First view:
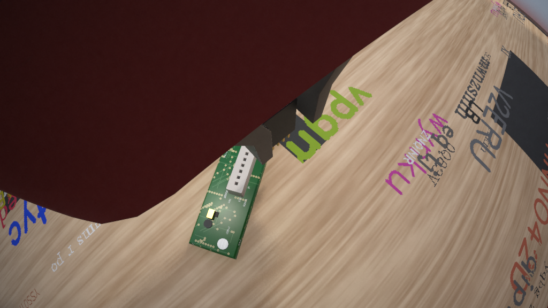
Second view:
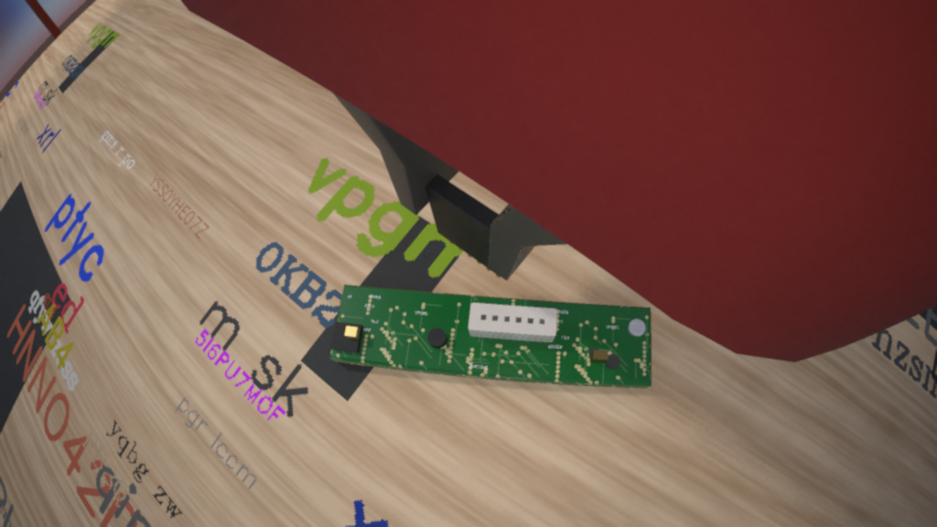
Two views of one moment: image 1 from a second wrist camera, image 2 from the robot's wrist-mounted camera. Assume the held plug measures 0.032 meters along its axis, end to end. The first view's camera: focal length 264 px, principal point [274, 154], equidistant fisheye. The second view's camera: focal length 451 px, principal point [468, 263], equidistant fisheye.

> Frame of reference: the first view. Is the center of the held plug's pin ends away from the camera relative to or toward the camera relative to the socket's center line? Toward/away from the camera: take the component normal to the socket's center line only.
away
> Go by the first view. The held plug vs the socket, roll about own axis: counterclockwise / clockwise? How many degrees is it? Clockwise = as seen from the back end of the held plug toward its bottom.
clockwise, 32.7°
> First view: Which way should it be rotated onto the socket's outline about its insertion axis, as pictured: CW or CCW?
CCW
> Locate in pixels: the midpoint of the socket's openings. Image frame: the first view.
[241, 168]
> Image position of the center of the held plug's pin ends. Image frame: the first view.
[275, 147]
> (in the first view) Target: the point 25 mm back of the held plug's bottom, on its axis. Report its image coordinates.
[273, 119]
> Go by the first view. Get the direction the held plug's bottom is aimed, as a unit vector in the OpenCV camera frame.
[0.03, 0.43, 0.90]
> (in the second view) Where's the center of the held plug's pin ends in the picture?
[474, 258]
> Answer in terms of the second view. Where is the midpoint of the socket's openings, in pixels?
[513, 319]
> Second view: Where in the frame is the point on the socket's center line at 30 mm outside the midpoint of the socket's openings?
[516, 283]
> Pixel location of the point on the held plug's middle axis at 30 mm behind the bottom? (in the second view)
[467, 208]
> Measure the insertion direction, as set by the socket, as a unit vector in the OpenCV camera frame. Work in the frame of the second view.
[0.07, 0.39, 0.92]
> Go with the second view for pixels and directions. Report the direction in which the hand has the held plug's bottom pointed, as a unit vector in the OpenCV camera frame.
[0.07, 0.37, 0.92]
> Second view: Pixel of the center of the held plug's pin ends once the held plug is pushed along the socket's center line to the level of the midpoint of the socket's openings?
[476, 270]
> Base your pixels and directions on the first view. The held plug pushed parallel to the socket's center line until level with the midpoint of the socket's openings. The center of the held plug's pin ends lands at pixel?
[275, 154]
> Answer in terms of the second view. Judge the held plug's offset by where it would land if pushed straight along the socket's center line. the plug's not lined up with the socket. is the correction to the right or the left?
to the right
